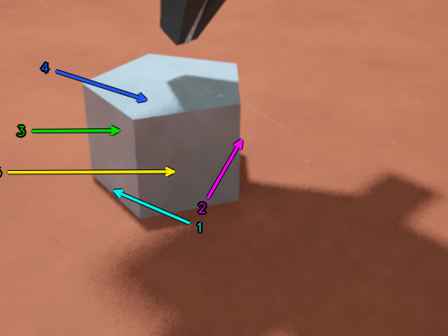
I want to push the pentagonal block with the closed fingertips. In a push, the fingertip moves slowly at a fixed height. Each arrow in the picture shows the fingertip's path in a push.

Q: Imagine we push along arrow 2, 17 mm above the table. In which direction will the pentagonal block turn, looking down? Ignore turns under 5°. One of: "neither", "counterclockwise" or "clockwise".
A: counterclockwise

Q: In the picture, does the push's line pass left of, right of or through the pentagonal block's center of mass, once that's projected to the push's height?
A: Right of it

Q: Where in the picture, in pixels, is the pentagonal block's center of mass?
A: (170, 130)

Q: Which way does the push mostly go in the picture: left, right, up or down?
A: up

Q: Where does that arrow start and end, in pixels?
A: From (207, 197) to (241, 140)
